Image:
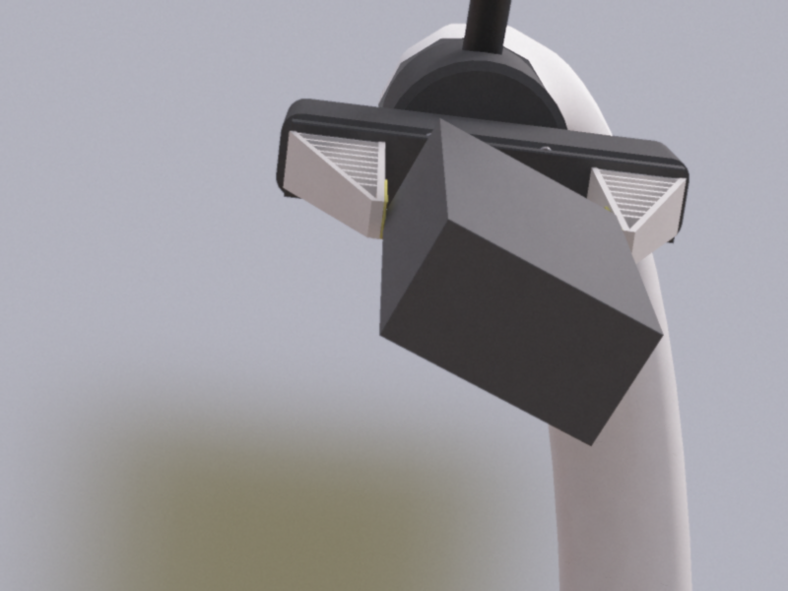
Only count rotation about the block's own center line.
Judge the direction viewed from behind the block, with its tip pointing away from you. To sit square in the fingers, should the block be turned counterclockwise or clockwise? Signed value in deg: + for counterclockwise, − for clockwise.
-22.1
